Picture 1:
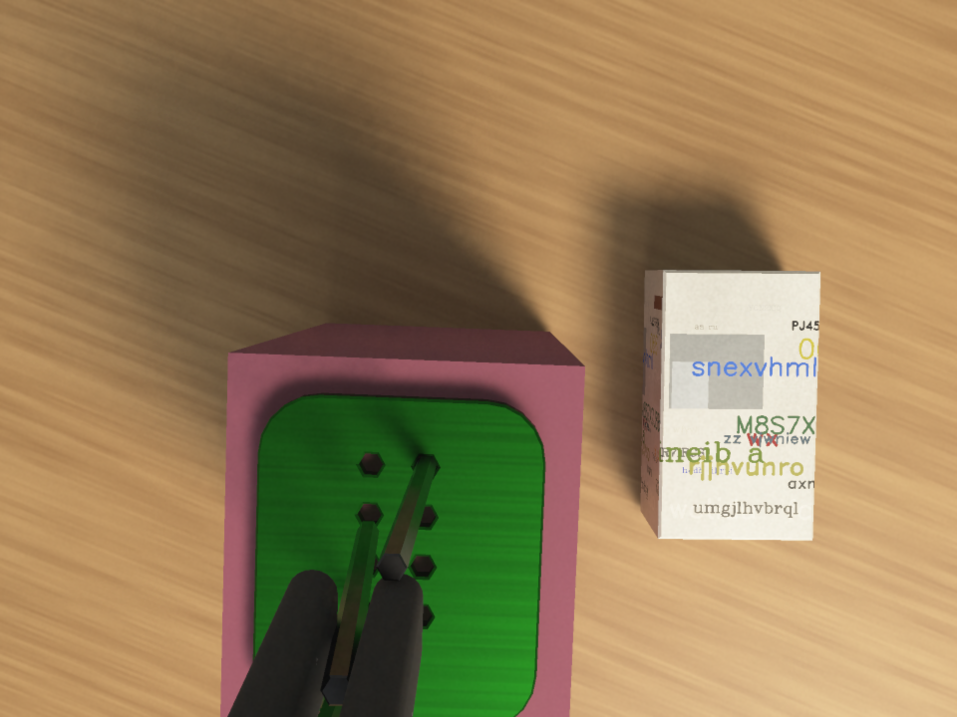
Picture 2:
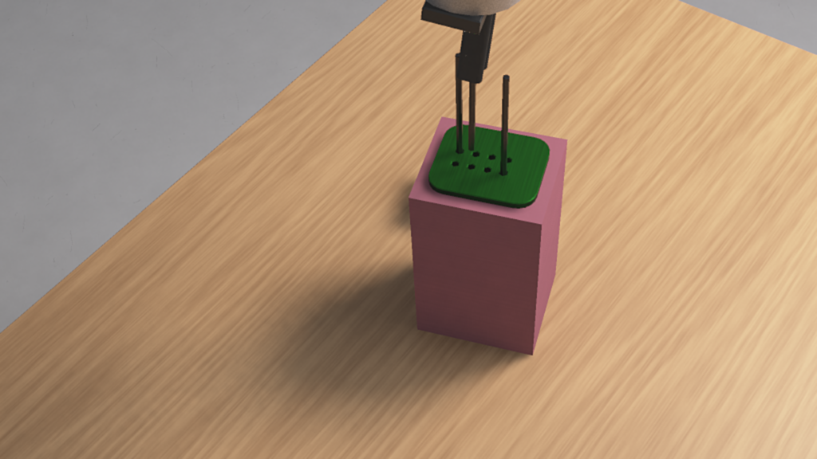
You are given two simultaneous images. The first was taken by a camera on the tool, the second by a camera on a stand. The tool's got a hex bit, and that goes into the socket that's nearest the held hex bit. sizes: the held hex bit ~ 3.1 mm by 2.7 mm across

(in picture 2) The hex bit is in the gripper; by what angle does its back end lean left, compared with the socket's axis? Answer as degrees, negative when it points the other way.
-1
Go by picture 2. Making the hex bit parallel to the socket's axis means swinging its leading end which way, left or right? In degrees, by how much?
right, 1°
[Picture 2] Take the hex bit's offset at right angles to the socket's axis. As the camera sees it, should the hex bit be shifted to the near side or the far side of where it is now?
the near side
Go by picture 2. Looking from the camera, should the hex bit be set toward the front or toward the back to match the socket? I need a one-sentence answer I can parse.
It should be set toward the front.
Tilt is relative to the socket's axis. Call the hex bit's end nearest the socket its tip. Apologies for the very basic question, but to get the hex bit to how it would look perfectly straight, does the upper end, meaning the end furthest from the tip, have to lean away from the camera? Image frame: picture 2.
No
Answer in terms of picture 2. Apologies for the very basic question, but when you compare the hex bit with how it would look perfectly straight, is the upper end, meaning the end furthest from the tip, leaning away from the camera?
Yes
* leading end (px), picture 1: [368, 530]
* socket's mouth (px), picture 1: [369, 514]
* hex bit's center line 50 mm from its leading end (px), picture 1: [346, 646]
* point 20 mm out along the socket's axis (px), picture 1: [352, 547]
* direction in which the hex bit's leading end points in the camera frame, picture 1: [-0.05, -0.07, 1.00]
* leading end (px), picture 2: [471, 149]
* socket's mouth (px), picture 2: [471, 166]
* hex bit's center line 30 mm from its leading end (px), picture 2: [472, 97]
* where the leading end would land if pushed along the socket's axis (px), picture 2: [471, 164]
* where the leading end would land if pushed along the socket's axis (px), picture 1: [375, 515]
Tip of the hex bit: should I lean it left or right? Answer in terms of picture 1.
Right.
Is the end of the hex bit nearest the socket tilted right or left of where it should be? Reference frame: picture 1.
left
